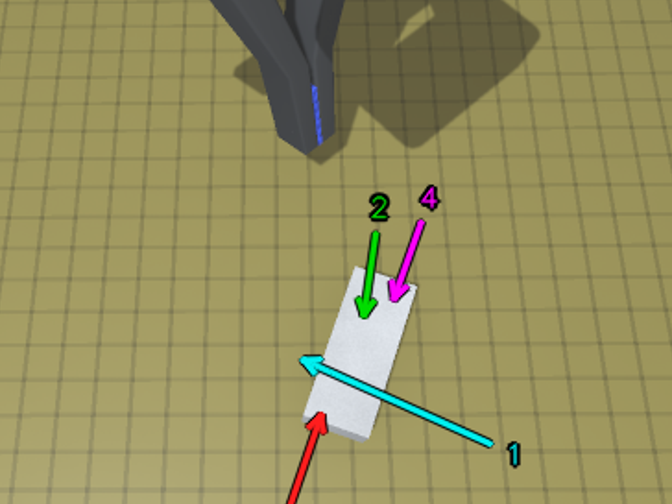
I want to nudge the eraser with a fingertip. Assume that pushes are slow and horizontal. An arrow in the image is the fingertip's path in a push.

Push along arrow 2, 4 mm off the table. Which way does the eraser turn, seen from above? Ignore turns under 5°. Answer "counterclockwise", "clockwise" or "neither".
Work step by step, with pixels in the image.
The push goes from [375, 233] to [364, 315].
In the image, it goes mostly down.
The center of mass is at [358, 354].
The push's line passes through the center of mass.
Pushing down, through the center of mass, slides it with almost no turn.
Answer: neither
